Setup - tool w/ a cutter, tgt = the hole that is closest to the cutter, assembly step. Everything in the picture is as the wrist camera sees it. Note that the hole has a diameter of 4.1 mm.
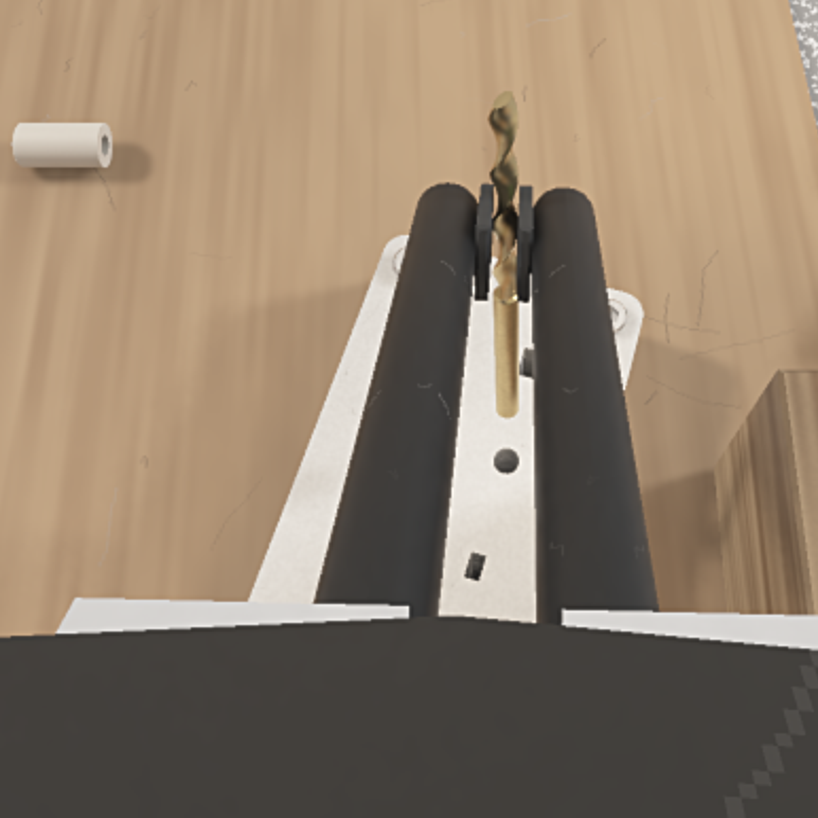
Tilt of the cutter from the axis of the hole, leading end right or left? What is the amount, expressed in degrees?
right, 1°

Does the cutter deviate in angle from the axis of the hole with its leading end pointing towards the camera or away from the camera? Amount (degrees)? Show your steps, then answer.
If it were straight, the cutter would be seen about 17° from end-on
It's seen about 34° from end-on
Its upper end leans 34 - 17 = 17° away from the camera, so its leading end points towards the camera
Answer: towards, 17°

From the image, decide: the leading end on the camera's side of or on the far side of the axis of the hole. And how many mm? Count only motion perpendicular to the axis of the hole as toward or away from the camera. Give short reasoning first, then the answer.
Leading end at [507, 409], hole at [506, 461]
Gap along the axis ≈ 13.6 mm
Pushed straight in, it lands at [506, 436]
Its miss has a component of 24.9 px away from the camera
Scale that way ≈ 6.28 px/mm
Offset = 24.9 / 6.28 = 4.0 mm
Answer: far side, 4.0 mm

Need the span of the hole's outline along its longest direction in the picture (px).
26 px

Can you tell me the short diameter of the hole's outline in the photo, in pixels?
26 px

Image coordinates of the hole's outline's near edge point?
[506, 474]

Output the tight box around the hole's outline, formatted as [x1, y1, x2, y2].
[493, 448, 519, 474]

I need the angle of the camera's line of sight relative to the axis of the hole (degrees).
15°

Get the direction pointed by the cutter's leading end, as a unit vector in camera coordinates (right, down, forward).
[-0.02, 0.71, 0.70]

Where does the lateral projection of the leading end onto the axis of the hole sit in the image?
[507, 436]
